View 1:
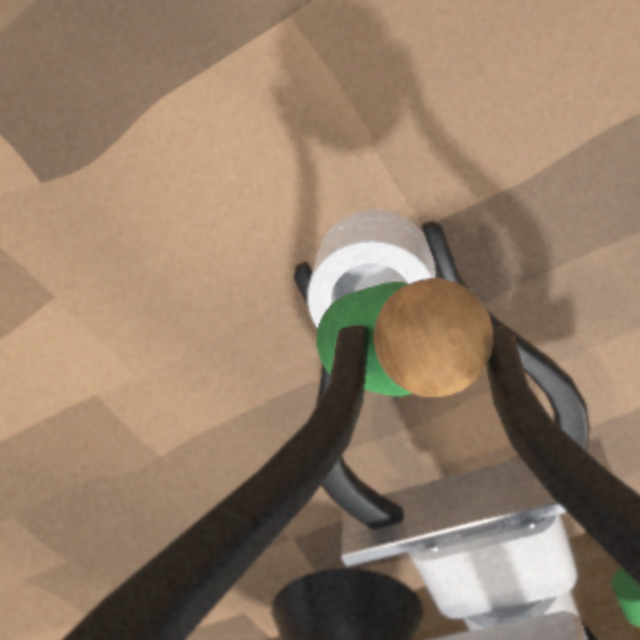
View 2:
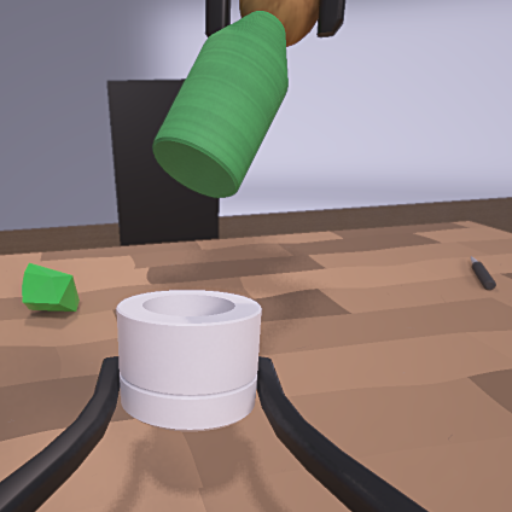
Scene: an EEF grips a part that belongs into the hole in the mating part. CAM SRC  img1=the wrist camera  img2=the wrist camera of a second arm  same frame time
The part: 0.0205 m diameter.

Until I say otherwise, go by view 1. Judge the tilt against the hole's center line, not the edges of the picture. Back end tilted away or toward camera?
toward
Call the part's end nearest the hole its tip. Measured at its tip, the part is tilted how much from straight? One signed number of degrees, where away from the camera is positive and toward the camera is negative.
+31.4°
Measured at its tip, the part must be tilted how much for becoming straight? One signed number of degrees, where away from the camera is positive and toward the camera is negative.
-31.4°
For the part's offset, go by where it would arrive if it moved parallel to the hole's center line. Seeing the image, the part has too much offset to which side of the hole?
The left
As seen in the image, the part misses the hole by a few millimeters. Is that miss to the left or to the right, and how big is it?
To the left, 1.1 mm
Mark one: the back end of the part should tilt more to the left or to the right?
left
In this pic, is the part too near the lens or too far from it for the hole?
Too near
